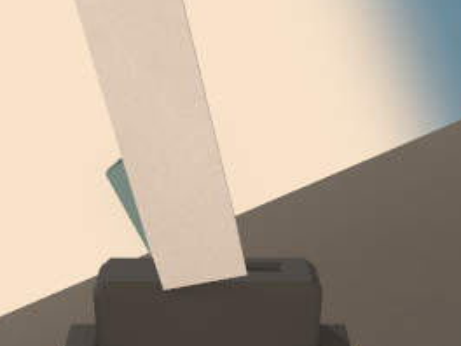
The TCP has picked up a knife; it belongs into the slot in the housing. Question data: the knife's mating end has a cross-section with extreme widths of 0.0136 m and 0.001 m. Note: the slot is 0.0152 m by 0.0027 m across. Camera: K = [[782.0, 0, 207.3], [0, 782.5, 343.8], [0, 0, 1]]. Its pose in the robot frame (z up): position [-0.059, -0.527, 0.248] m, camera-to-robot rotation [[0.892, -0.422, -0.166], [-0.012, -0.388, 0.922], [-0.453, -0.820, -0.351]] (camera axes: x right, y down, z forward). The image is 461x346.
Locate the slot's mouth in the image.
[234, 267]

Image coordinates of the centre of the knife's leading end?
[205, 281]

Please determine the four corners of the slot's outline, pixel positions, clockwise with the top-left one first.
[189, 263], [280, 263], [281, 270], [188, 270]

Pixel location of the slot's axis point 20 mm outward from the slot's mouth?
[237, 147]

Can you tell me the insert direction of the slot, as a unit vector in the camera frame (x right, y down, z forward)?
[0.00, 0.87, 0.49]

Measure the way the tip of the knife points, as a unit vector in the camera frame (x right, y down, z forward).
[0.24, 0.84, 0.49]

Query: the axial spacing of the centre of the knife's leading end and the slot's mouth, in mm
1.7 mm

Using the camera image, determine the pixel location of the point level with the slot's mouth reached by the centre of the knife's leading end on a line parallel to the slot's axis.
[205, 291]

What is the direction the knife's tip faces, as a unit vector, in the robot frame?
[-0.22, 0.12, -0.97]

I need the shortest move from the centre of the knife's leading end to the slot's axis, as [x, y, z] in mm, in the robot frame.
[5.0, 9.4, -1.3]

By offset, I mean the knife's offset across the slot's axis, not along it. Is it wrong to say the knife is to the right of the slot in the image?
Yes

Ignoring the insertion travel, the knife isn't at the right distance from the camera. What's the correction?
Move it farther from the camera.

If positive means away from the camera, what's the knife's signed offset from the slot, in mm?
-9.6 mm

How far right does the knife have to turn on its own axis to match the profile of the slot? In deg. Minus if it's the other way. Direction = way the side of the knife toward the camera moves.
+5

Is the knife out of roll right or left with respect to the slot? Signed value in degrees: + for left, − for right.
+5

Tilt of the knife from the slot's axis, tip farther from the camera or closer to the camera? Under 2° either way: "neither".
neither

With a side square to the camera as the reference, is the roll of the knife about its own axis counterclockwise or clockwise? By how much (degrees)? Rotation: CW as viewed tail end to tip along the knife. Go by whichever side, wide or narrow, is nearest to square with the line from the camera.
clockwise, 12°

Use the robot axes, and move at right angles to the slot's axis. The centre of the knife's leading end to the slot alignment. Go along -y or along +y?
+y

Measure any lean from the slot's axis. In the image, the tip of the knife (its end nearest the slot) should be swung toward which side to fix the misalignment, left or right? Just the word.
left

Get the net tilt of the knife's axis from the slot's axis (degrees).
14°
